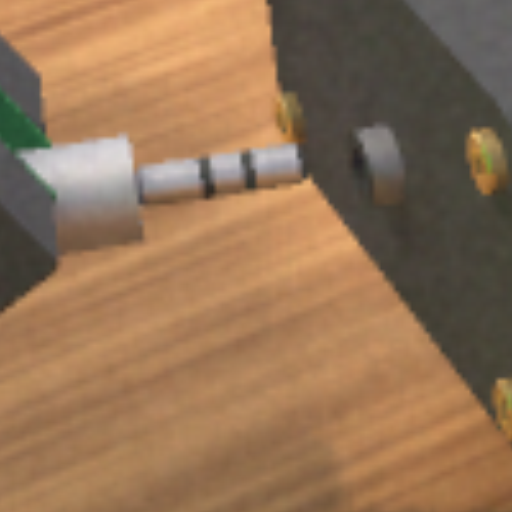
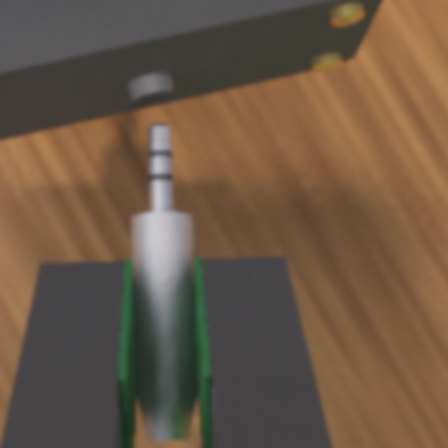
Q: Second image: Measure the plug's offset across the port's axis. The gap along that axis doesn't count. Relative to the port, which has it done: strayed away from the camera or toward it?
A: toward
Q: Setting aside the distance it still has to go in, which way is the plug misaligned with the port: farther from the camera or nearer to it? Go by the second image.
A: Nearer
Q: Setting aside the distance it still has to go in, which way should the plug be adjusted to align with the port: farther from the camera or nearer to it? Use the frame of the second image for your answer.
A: Farther
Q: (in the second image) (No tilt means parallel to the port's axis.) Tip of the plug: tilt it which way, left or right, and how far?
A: 12° to the left
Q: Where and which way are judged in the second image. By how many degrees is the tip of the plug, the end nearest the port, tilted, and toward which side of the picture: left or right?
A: 12° to the right
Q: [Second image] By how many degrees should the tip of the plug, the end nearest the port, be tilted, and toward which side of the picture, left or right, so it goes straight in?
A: 12° to the left
